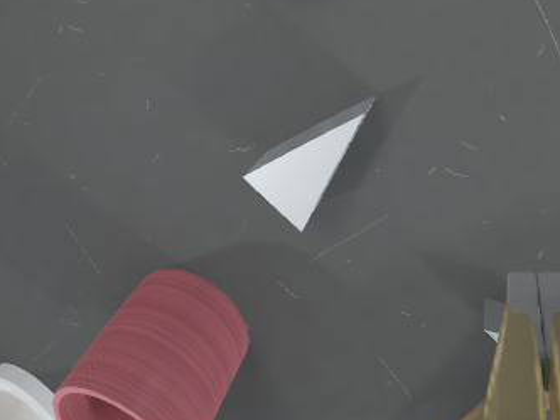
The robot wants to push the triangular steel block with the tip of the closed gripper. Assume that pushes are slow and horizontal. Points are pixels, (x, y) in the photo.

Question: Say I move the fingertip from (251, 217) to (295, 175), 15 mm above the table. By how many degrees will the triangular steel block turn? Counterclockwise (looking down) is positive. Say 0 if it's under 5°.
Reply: 0
